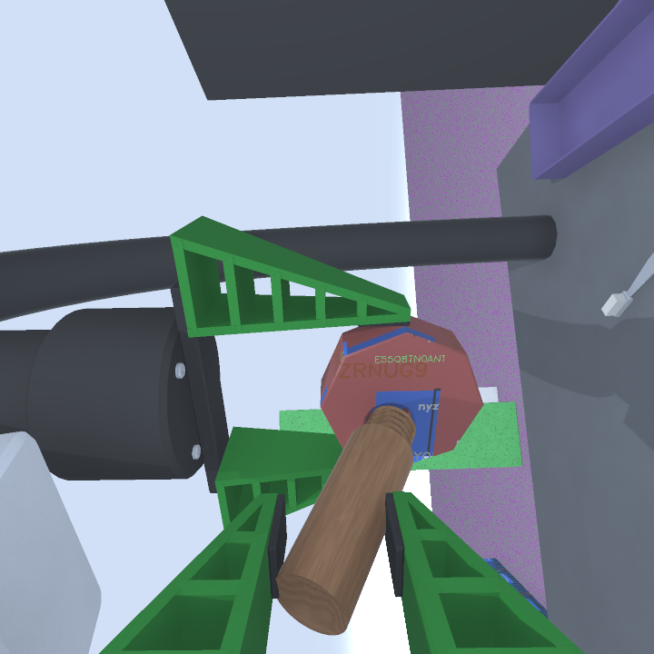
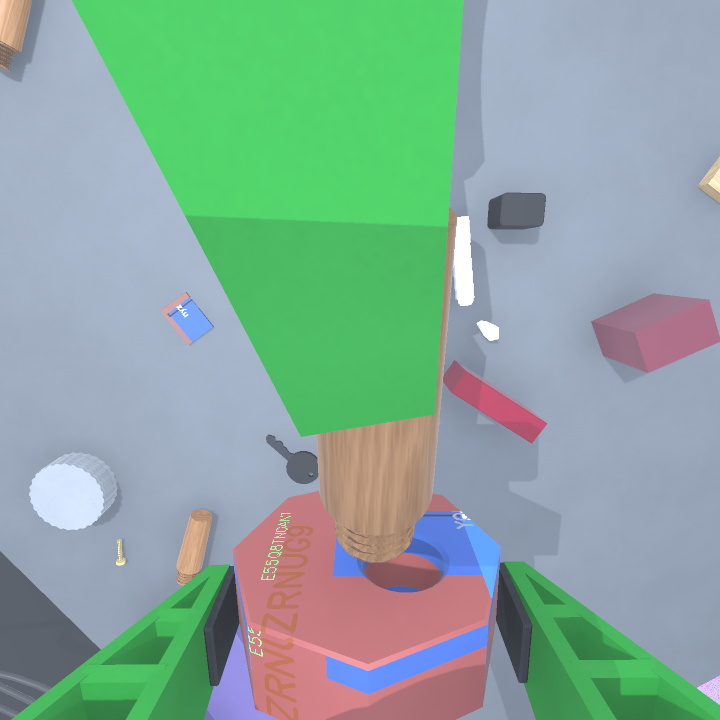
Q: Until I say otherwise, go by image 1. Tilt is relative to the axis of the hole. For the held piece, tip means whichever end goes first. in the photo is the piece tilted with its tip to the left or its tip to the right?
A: right

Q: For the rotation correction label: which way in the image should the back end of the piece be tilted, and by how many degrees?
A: Right, 24°

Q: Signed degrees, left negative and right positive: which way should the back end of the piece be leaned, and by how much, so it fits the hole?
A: +24°

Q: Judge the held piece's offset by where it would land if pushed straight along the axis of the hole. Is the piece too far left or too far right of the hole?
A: right

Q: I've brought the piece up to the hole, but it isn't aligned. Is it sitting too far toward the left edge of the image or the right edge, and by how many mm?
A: The right edge, 1 mm

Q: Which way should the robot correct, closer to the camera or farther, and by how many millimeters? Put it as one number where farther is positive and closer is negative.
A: +5 mm
